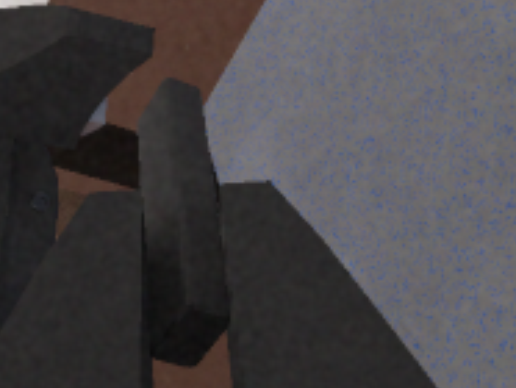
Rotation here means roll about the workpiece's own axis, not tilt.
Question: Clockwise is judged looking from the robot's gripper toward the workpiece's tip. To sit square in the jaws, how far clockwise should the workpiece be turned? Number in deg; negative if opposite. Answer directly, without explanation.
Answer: -29
